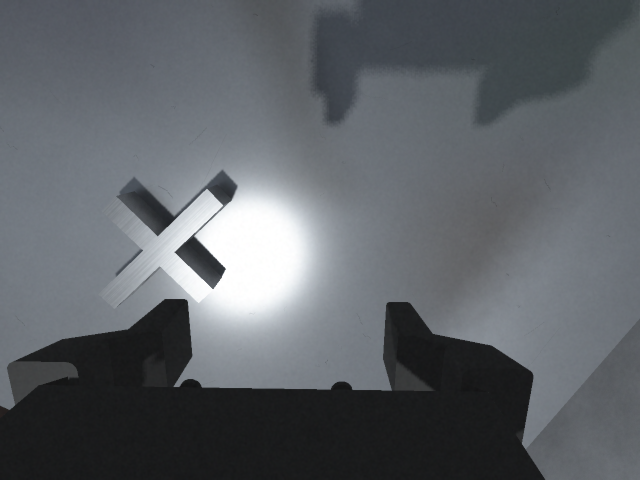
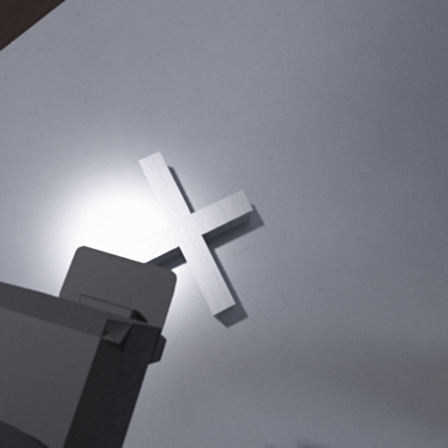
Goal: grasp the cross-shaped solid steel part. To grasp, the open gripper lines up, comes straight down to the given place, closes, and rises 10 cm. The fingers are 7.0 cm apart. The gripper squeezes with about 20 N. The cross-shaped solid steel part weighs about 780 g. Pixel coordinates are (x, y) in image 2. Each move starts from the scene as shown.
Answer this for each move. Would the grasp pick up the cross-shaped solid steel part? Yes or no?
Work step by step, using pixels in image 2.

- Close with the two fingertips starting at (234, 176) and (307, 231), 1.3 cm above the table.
Way in: clear.
The fingers overlap it by 1.5 cm from their tips.
They only catch its edge, so the first finger pushes it aside.
Answer: No

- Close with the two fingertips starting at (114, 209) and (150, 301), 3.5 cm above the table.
Way in: clear.
Between the pads: nothing. They close 0.7 cm short of it.
Answer: No
